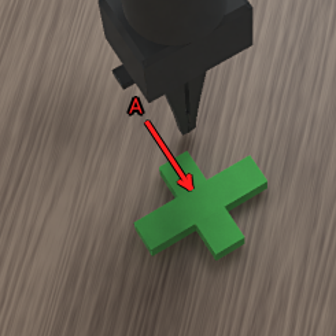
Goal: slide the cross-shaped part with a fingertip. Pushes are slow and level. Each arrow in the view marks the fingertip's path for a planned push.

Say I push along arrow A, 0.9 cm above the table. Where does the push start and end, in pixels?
From [147, 122] to [190, 188]

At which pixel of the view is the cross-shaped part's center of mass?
[201, 205]

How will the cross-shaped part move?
It slides along with almost no turn.
